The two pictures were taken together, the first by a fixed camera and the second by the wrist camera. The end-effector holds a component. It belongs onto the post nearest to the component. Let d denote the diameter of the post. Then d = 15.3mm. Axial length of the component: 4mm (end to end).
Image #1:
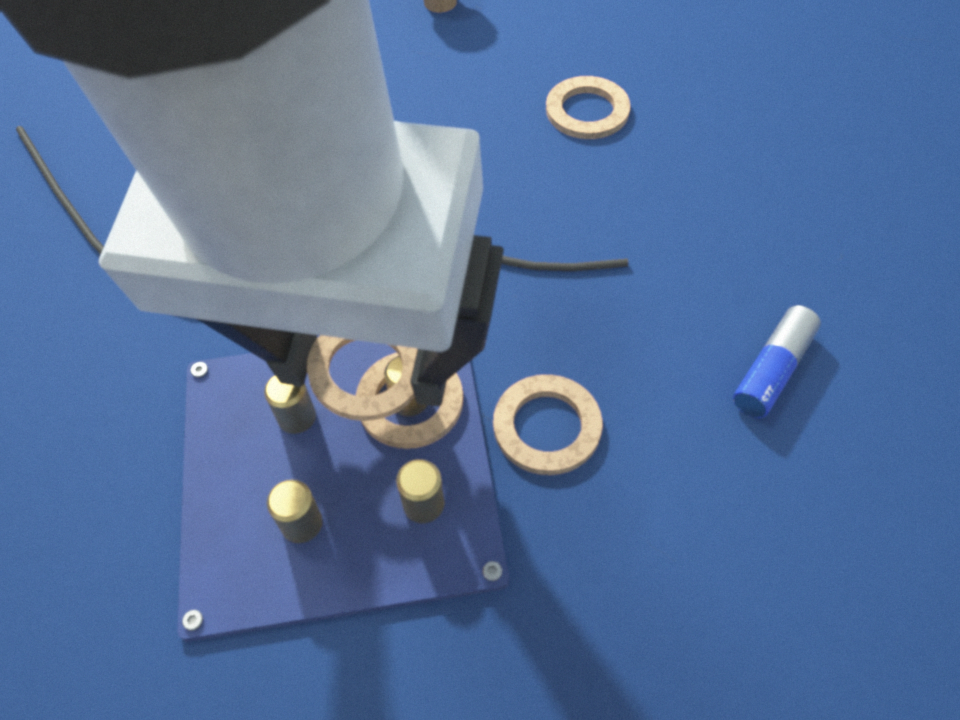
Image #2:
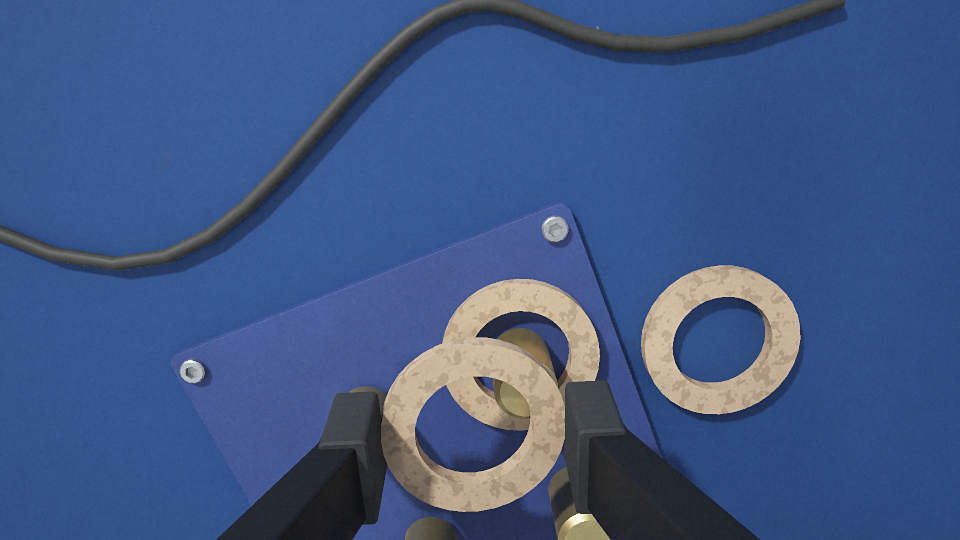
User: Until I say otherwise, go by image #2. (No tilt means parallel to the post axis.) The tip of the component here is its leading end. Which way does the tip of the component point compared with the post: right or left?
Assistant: Left
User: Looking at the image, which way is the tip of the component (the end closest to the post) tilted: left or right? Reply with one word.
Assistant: left
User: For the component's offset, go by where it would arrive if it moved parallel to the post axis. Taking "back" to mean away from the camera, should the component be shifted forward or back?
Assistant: forward
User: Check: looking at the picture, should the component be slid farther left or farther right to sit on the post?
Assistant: Farther right
